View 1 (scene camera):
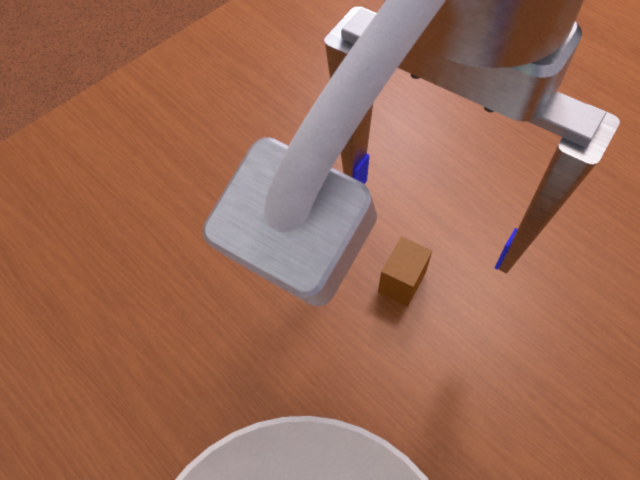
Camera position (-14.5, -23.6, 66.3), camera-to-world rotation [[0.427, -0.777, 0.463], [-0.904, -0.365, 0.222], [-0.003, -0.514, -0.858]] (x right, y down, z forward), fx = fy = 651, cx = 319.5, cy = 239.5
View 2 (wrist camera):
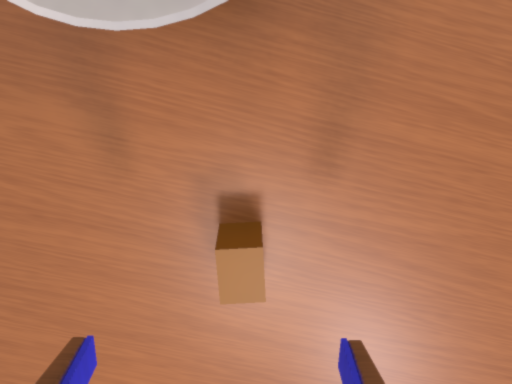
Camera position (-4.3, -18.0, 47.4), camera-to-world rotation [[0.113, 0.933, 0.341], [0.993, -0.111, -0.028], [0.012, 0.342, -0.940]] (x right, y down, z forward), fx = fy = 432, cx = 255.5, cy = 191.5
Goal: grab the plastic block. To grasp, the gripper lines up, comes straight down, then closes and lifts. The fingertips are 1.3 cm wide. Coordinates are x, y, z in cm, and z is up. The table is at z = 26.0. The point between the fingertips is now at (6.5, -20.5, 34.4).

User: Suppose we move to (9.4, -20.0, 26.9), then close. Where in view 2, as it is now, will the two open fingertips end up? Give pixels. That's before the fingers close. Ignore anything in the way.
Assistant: (163, 298) and (324, 300)

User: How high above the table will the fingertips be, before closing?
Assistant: 0.9 cm

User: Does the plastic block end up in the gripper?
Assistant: No

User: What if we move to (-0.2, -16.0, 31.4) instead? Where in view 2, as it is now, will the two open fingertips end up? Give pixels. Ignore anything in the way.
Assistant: (196, 140) and (432, 145)
